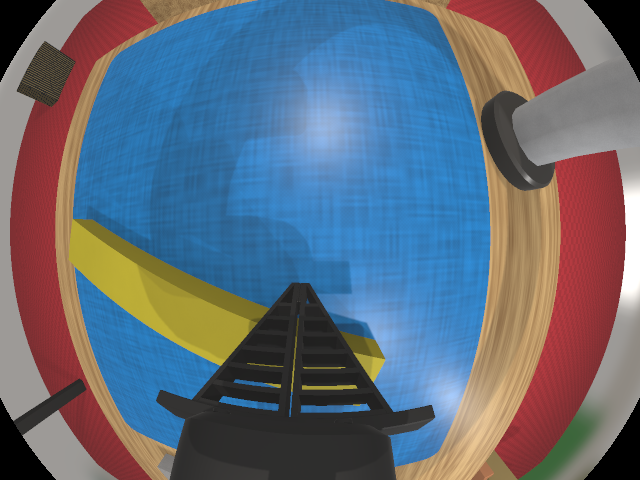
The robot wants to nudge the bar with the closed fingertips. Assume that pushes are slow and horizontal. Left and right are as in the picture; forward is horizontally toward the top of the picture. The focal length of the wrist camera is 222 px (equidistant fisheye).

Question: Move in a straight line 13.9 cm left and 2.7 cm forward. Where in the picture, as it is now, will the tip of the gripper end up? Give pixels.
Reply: (124, 241)

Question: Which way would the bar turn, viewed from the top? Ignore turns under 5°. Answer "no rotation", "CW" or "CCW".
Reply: no rotation
